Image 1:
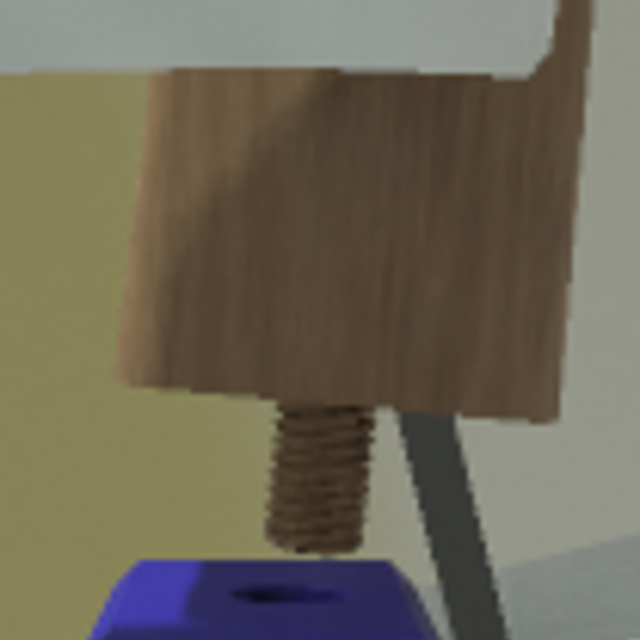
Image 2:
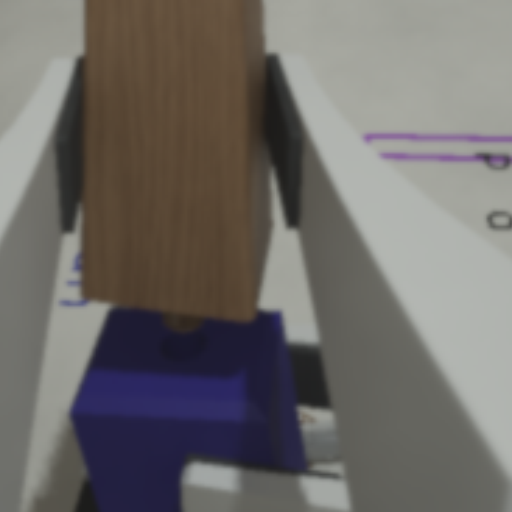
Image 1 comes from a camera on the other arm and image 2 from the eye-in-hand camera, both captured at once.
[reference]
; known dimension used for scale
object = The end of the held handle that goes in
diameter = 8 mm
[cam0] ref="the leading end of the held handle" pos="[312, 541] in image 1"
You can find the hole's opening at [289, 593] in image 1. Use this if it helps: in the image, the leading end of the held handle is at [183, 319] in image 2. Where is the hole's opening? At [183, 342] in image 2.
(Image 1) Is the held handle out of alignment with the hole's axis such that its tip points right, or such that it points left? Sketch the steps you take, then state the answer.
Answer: Tip at [312, 541]
30 mm back along its center line: [355, 135]
If it were straight, that would be at [315, 133]
The difference has a component of 38.5 px right
At about 13.89 px/mm, that's 38.5 / 13.89 = 2.8 mm
Its back end leans asin(2.8 / 30) = 5° that way, so its tip points left
Answer: left
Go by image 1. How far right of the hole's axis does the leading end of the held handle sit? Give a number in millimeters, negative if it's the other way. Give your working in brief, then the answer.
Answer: Tip at [312, 541], hole at [289, 593]
Gap along the axis ≈ 4.1 mm
Pushed straight in, it lands at [312, 594]
Its miss has a component of 23.0 px right
Scale that way ≈ 12.87 px/mm
Offset = 23.0 / 12.87 = 1.8 mm
Answer: 1.8
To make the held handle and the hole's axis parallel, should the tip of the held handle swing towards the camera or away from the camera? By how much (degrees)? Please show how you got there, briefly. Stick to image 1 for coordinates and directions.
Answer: If it were straight, the held handle would be seen about 82° from end-on
It's seen about 74° from end-on
Its back end leans 82 - 74 = 8° towards the camera, so its tip points away from the camera
Answer: towards, 8°
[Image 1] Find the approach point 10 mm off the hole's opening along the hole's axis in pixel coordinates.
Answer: [290, 464]
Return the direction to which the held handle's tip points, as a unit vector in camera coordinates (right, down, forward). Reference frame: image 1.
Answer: [-0.09, 0.92, 0.37]
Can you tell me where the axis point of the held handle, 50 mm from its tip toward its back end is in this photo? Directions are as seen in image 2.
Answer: [179, 75]
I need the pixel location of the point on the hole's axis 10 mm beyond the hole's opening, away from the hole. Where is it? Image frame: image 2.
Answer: [173, 301]
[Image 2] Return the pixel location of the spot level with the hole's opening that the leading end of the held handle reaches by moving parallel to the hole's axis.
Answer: [187, 335]
